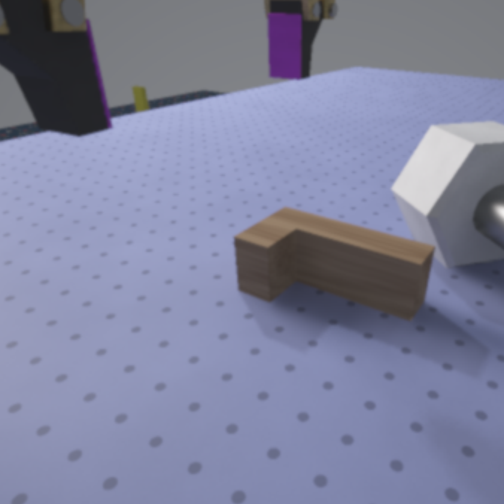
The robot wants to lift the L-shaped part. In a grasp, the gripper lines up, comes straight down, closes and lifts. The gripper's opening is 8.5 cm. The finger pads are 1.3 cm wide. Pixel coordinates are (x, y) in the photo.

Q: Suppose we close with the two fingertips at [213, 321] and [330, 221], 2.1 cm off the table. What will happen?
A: It's held firmly, and lifts cleanly.
